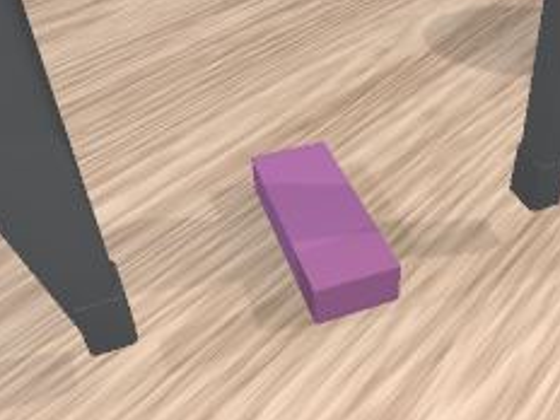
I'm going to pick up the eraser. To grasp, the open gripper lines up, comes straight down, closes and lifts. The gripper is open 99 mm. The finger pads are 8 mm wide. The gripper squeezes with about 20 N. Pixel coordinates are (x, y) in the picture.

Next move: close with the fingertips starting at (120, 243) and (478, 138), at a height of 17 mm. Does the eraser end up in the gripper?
No.
